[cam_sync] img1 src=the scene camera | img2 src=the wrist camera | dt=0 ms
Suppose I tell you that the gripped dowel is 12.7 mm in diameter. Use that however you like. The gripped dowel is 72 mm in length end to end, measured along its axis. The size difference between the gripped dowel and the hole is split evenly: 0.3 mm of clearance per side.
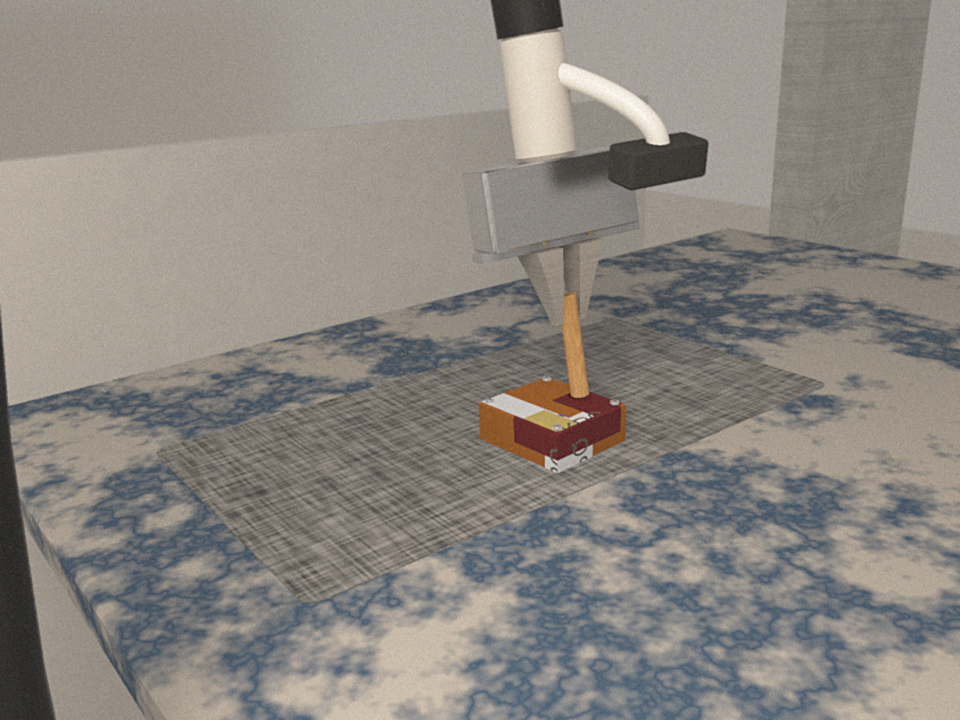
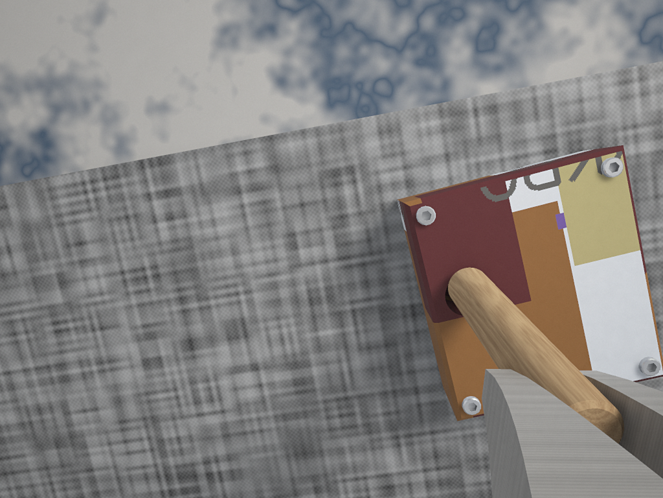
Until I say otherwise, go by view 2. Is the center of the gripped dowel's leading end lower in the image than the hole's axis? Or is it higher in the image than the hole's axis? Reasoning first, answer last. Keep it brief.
Leading end at (467, 285), hole at (466, 295)
Gap along the axis ≈ 1.0 mm
Pushed straight in, it lands at (466, 285)
Its miss has a component of 10.5 px up in the image
Scale that way ≈ 3.07 px/mm
Offset = 10.5 / 3.07 = 3.4 mm
Answer: higher
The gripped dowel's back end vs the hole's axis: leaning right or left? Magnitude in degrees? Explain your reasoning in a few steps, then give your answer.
Leading end at (467, 285)
50 mm back along its center line: (534, 368)
If it were straight, that would be at (521, 337)
The difference has a component of 15.6 px right
At about 4.81 px/mm, that's 15.6 / 4.81 = 3.2 mm
Its back end leans asin(3.2 / 50) = 4° that way, so its leading end points left
Answer: right, 4°
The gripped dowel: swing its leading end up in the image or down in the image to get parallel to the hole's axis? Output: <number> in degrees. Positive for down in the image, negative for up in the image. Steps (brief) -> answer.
Leading end at (467, 285)
50 mm back along its center line: (534, 368)
If it were straight, that would be at (521, 337)
The difference has a component of 31.7 px down in the image
At about 4.53 px/mm, that's 31.7 / 4.53 = 7.0 mm
Its back end leans asin(7.0 / 50) = 8° that way, so its leading end points up in the image
Answer: 8
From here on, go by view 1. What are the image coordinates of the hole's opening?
(577, 395)
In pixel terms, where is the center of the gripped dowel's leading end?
(580, 395)
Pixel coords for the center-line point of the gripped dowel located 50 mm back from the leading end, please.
(571, 326)
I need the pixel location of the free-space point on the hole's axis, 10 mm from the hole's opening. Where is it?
(577, 381)
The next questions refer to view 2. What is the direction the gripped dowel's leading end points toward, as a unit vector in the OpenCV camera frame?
[-0.01, -0.28, 0.96]
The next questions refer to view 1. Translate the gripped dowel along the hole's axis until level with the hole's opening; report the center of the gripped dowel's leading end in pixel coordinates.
(580, 396)
